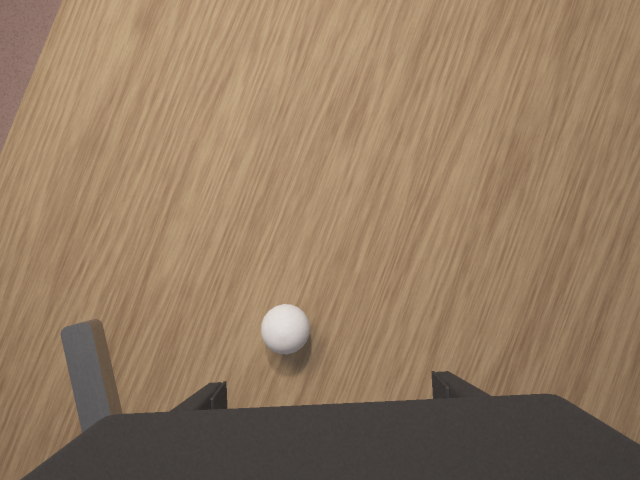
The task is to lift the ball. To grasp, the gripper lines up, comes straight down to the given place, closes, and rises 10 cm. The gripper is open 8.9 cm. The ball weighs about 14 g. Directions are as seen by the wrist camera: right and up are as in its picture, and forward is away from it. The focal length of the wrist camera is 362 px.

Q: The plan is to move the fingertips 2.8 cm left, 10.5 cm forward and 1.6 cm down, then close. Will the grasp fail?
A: Yes.

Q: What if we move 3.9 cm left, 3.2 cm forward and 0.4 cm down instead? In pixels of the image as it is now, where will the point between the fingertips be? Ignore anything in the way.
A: (253, 371)

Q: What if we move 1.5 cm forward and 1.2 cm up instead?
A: (328, 351)
